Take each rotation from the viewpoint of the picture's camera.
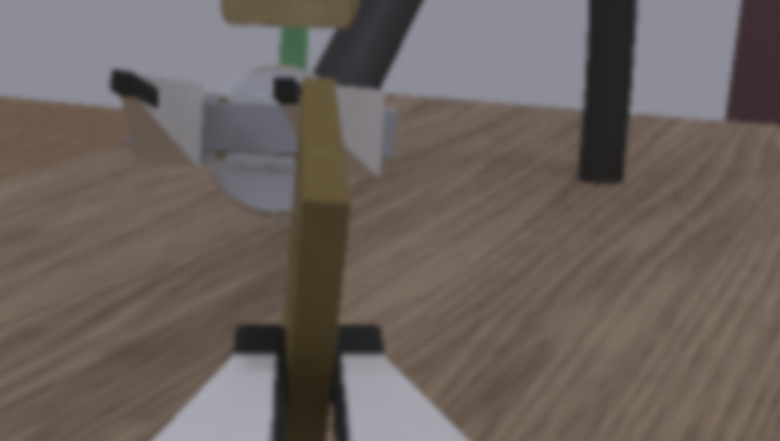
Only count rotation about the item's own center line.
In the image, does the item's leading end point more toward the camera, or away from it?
Away

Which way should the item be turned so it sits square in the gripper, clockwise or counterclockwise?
Counterclockwise
